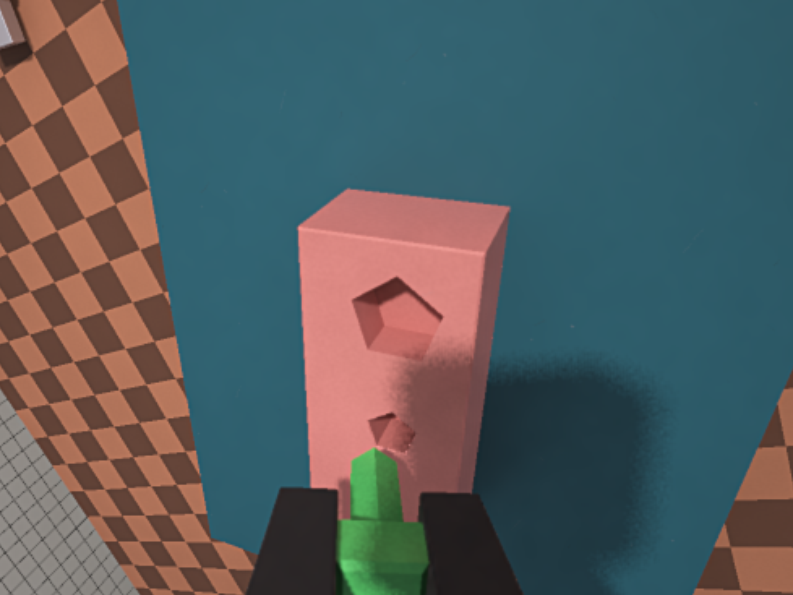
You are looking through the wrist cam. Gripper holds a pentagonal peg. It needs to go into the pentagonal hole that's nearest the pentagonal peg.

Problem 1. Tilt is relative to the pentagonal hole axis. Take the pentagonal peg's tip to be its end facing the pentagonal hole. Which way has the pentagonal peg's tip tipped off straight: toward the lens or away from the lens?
Away from the lens, by 16°.

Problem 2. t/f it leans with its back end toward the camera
true

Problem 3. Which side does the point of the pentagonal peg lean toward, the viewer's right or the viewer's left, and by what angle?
The viewer's left, 17°

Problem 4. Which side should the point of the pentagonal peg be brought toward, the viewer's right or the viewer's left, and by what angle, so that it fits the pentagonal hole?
The viewer's right, 17°

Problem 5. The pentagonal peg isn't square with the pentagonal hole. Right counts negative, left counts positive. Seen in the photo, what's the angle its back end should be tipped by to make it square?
17°
